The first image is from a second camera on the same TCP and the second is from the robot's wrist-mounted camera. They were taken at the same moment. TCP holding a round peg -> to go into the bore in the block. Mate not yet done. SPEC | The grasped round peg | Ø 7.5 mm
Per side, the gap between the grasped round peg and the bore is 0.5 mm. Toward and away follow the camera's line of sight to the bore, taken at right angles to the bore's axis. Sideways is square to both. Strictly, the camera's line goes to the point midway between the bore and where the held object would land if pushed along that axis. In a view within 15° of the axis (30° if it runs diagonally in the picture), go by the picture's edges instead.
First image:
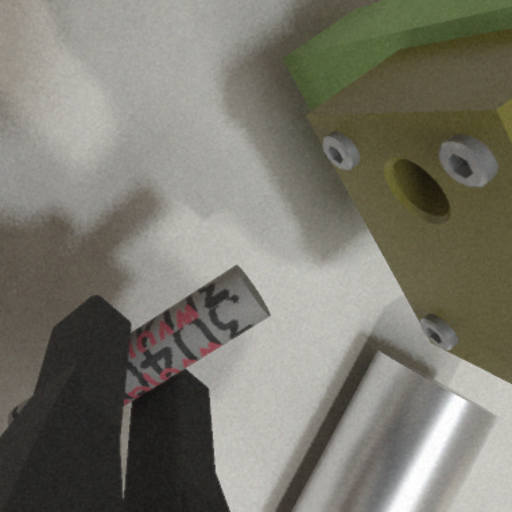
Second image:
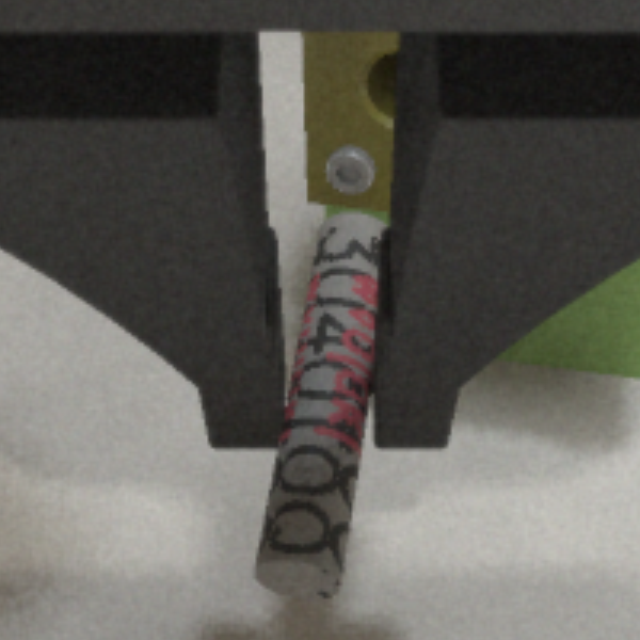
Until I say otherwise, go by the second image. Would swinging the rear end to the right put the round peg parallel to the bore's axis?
No
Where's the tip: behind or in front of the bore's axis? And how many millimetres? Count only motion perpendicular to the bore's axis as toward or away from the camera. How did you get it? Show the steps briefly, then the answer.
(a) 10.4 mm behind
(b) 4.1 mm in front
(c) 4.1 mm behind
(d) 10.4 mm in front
The second image: tip at (356, 237), bore at (403, 90)
The first image: tip at (253, 290), bore at (415, 191)
Let g be the gap along the axis, d the offset away from the second image's camera, and s the offset to the right in the second image
s ≈ 1.5 mm
In the second image it looks 14.8 mm out along the axis: 0.49 g + 0.87 d - 0.01 s = 14.8
In the first image it looks 22.0 mm out along the axis: 0.88 g + 0.31 d + 0.36 s = 22.0
Solving: g = 22.9 mm, d = 4.1 mm
=> c
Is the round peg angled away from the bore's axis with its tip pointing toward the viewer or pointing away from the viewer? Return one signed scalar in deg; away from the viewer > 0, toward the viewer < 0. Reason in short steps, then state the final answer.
If it were straight, the round peg would be seen about 36° from end-on
It's seen about 52° from end-on
Its rear end leans 52 - 36 = 16° away from the viewer, so its tip points toward the viewer
=> -16
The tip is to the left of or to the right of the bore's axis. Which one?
Right
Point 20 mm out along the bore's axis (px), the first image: (288, 285)
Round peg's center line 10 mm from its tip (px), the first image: (187, 331)
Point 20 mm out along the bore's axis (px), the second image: (362, 184)
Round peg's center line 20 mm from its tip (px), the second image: (327, 407)
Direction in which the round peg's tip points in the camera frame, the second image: [0.15, -0.83, 0.53]
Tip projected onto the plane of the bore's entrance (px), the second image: (403, 125)
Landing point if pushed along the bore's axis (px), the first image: (392, 187)
